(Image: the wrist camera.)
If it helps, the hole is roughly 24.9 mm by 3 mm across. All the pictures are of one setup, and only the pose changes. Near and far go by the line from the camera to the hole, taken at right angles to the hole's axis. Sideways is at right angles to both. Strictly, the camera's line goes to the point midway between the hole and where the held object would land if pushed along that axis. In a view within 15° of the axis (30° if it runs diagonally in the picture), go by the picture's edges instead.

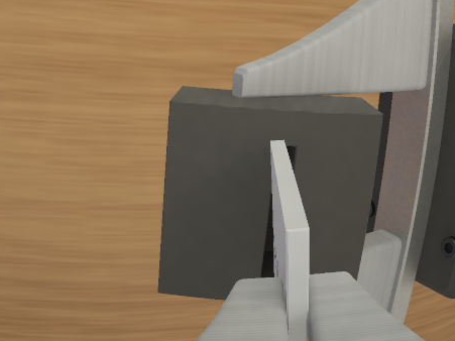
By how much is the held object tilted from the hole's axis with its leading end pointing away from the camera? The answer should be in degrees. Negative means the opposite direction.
0
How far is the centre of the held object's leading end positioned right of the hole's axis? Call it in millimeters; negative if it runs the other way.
0.4

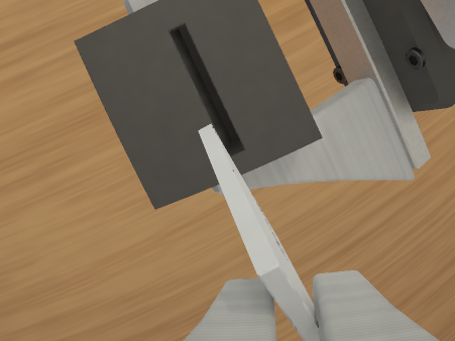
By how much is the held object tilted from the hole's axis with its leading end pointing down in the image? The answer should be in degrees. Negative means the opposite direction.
-11
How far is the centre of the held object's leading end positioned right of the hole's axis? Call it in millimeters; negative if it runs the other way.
6.2

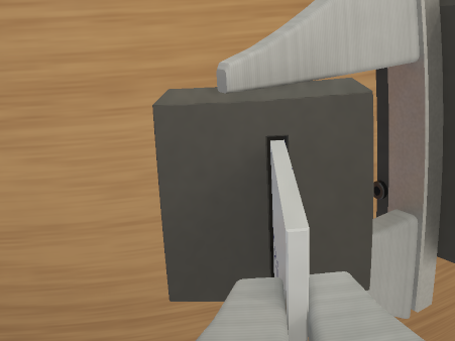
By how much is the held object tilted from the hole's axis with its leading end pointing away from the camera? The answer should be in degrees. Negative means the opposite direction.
0
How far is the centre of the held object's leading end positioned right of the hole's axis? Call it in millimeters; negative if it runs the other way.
0.0

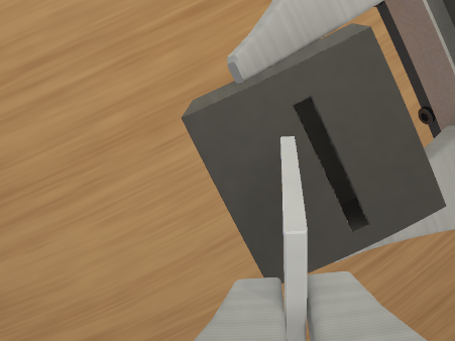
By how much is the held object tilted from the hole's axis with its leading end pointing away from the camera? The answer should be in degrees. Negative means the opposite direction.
0
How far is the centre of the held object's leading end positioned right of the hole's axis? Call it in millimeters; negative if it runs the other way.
-8.4

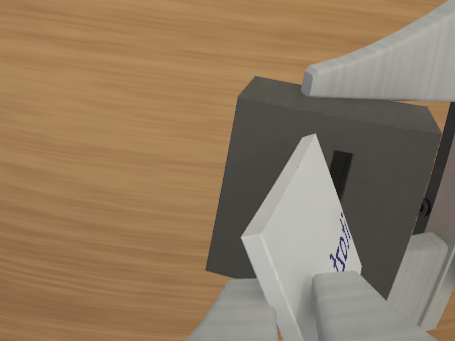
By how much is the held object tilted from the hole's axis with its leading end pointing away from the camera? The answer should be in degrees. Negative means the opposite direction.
1
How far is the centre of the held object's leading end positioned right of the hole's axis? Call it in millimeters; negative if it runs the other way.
1.0

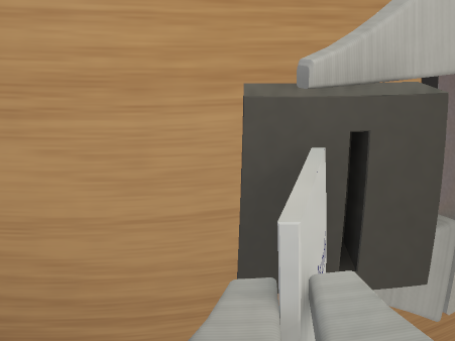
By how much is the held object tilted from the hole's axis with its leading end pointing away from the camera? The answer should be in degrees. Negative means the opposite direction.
7
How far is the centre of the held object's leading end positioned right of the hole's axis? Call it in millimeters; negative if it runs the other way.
-6.0
